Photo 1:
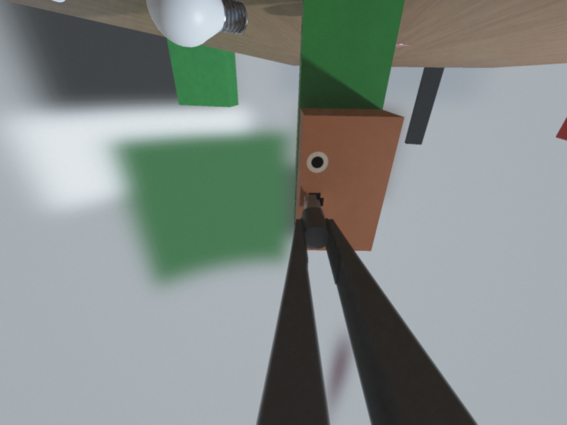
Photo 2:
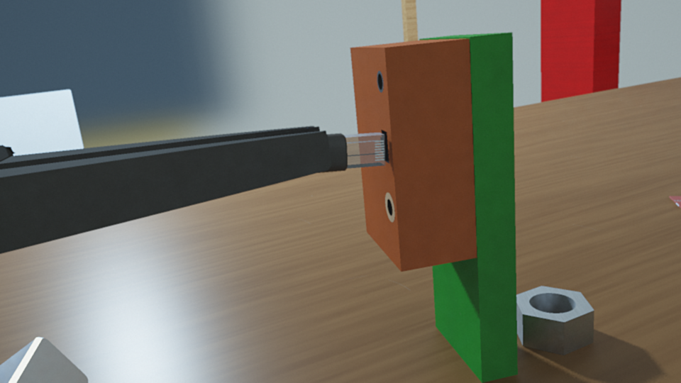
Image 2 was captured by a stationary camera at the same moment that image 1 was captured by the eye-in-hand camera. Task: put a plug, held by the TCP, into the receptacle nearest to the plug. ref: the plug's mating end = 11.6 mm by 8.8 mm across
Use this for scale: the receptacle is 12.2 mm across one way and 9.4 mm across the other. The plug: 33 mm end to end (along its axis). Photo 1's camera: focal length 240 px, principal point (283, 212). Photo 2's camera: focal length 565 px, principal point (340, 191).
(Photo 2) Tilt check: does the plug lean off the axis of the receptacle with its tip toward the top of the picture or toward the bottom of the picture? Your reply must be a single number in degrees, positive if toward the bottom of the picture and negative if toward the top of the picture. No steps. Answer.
+4
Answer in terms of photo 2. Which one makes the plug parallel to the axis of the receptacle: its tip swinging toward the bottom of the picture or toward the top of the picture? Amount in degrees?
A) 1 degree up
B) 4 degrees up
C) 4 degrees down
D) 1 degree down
B
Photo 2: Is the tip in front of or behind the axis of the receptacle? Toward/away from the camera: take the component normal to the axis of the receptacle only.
in front
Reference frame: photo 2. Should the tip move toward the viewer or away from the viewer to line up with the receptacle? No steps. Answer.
away
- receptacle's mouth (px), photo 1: (313, 201)
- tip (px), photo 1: (309, 203)
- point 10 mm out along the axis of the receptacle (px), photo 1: (315, 209)
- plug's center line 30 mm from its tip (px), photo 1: (315, 234)
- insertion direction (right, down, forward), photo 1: [0.00, -0.49, 0.87]
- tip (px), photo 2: (382, 148)
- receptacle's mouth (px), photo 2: (385, 146)
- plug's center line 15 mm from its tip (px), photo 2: (344, 151)
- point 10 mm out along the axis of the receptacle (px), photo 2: (360, 150)
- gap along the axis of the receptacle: 1.9 mm
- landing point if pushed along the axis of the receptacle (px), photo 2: (387, 148)
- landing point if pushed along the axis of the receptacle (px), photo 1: (309, 201)
